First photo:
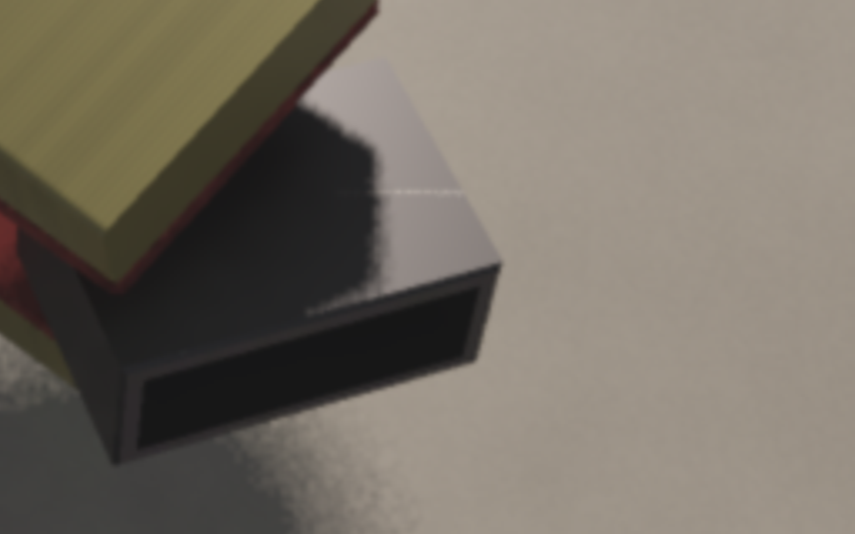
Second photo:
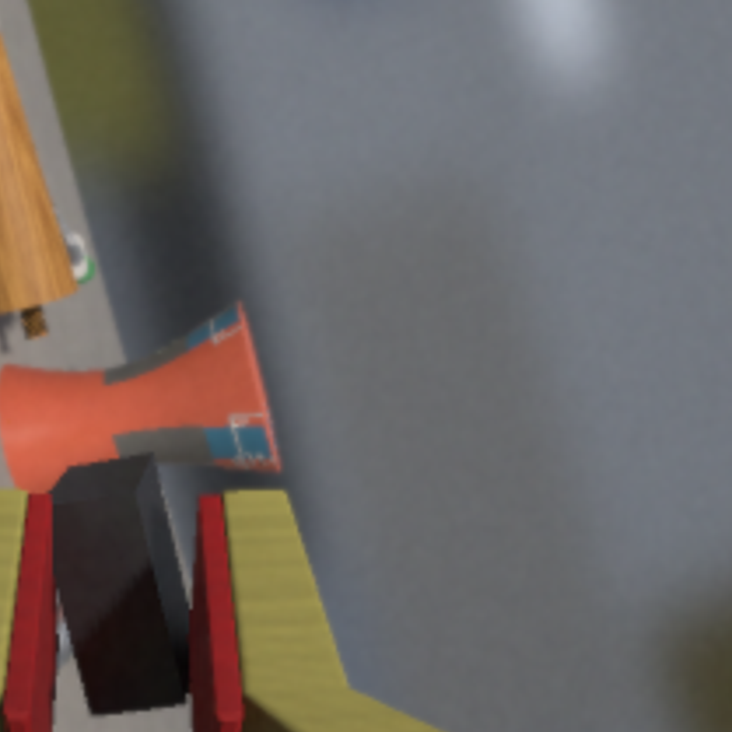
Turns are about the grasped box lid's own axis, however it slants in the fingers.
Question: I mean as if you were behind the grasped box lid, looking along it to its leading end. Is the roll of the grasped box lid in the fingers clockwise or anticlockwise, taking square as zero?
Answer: Anticlockwise

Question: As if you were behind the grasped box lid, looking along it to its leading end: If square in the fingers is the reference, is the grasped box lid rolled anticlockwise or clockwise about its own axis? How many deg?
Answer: Anticlockwise, 13°

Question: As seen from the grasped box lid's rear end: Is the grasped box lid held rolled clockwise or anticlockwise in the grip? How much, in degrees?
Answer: Anticlockwise, 13°

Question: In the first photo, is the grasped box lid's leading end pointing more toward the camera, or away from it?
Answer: Toward

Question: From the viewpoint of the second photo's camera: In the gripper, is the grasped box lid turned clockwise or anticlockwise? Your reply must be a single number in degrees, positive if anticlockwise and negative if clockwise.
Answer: 13
